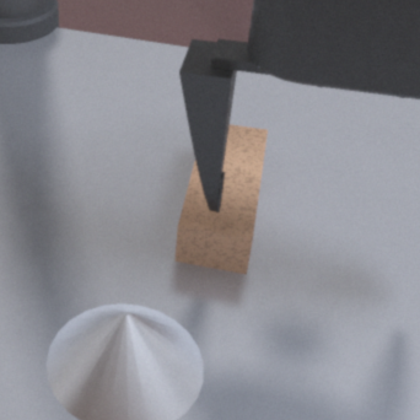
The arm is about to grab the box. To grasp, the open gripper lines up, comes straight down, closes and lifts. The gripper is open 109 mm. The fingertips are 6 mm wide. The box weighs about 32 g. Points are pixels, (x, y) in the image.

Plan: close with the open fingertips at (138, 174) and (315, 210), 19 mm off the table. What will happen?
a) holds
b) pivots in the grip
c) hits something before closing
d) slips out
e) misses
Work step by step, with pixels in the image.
Way in: clear.
The fingers overlap it by 9 mm from their tips.
Width at the pads: 41 mm
Once gripped, the pads press on it head-on.
Weight: about 32 g
Center of mass: (224, 191), 8 mm horizontally from the middle of where it's gripped
The pads can hold that.
Answer: a
